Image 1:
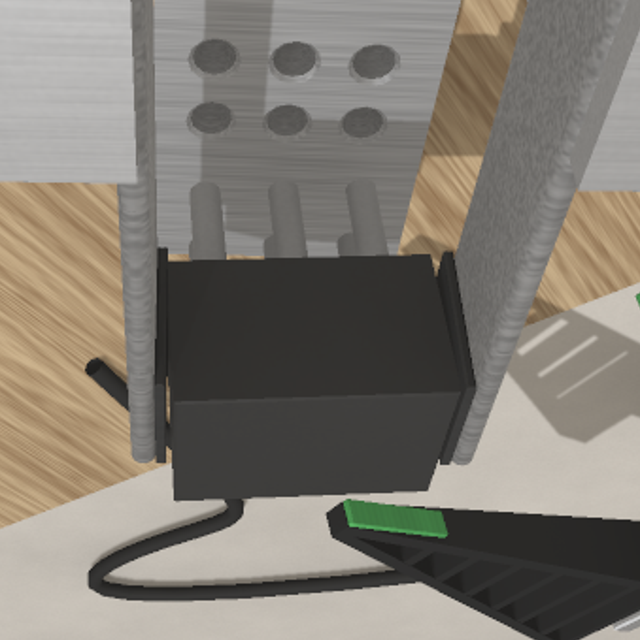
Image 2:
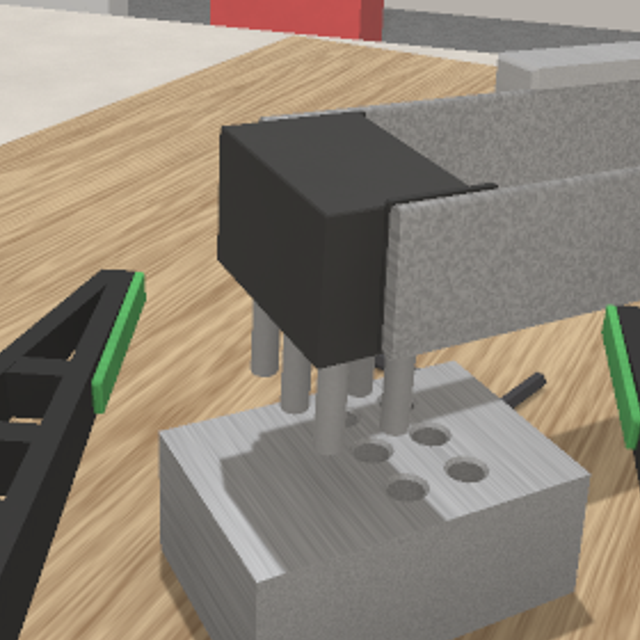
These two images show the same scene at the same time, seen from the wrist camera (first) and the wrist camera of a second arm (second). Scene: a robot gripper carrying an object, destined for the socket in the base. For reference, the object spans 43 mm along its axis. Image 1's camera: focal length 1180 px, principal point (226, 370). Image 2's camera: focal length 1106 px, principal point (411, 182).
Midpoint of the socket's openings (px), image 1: (291, 94)
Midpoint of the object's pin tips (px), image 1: (280, 218)
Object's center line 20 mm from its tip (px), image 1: (292, 316)
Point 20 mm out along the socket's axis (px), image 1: (297, 186)
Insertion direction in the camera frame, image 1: [-0.01, -0.81, 0.59]
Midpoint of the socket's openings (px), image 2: (401, 441)
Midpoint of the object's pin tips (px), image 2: (327, 397)
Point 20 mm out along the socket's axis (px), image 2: (408, 341)
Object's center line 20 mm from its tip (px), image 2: (334, 292)
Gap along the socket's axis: 12.2 mm
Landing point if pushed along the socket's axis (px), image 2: (324, 459)
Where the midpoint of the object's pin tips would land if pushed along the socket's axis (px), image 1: (277, 164)

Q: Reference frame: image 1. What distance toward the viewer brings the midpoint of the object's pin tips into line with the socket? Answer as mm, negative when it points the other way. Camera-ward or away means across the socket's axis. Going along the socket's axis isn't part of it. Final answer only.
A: 14.5

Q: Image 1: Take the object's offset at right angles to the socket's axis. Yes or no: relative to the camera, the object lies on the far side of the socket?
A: Yes

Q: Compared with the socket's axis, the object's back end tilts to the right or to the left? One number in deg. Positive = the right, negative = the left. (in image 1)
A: 3

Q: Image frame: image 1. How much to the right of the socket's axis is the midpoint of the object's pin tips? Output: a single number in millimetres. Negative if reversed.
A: -2.9
